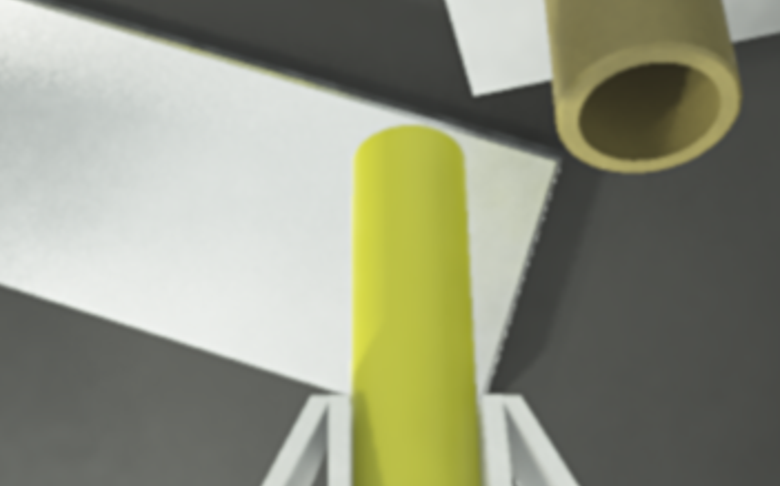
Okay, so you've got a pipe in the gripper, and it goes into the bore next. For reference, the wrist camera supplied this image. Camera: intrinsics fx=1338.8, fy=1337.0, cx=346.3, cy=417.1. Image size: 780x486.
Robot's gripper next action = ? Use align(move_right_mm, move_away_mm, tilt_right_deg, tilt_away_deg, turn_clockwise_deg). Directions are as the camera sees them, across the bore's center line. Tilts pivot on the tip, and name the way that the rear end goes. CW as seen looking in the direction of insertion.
align(23.4, 5.7, 0, 0, 0)

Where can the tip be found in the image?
(408, 164)

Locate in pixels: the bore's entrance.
(648, 113)

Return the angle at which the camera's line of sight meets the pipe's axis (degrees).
48

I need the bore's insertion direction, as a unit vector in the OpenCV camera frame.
[0.00, -0.86, 0.52]

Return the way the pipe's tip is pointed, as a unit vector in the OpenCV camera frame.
[0.01, -0.86, 0.52]

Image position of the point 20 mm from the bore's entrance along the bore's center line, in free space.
(674, 275)

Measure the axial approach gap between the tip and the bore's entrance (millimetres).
7.7

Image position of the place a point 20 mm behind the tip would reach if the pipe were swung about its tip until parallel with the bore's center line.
(414, 337)

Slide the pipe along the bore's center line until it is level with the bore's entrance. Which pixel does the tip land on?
(406, 104)
